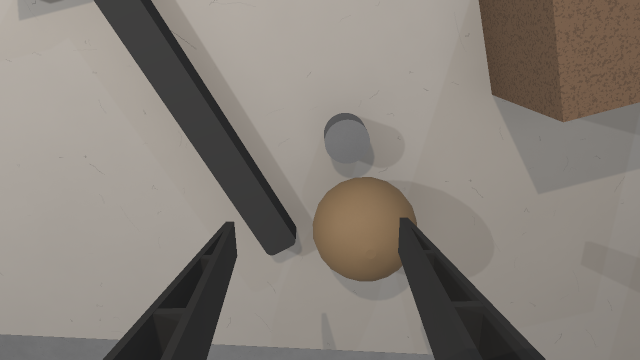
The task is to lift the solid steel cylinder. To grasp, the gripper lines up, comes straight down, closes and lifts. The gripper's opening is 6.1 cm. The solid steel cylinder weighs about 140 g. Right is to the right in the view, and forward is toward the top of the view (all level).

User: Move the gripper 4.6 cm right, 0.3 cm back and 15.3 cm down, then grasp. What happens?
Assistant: A finger hits the solid steel cylinder on the way in.
